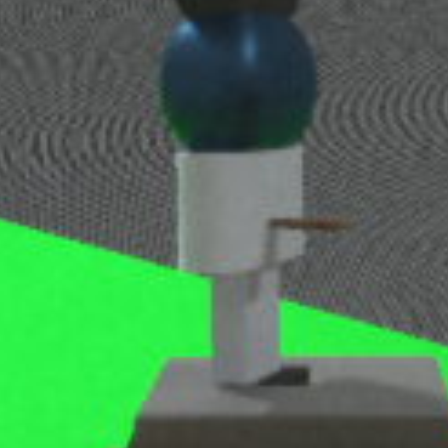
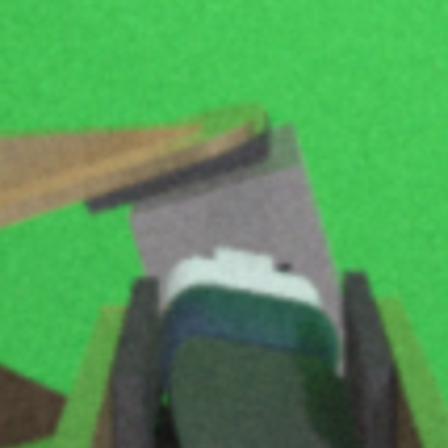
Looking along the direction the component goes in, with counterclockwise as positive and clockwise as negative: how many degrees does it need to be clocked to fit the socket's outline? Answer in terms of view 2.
27°
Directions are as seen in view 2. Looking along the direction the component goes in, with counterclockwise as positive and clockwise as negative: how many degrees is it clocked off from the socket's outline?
-27°
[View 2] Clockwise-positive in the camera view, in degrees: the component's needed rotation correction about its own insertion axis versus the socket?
-27°
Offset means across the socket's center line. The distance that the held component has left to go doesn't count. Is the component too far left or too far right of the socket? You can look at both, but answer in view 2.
left
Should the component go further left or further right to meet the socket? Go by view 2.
right
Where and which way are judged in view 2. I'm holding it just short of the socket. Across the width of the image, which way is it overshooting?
To the left.
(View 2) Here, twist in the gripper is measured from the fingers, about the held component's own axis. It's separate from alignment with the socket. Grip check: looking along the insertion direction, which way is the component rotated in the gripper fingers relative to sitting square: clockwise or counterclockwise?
Clockwise
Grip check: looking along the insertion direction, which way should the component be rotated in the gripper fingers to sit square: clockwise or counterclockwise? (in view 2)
Counterclockwise
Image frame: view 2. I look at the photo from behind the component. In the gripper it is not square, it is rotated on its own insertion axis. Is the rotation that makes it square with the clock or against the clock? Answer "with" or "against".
against
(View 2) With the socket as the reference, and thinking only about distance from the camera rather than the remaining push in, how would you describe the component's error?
Closer to the camera than the target
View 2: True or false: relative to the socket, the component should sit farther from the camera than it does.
True
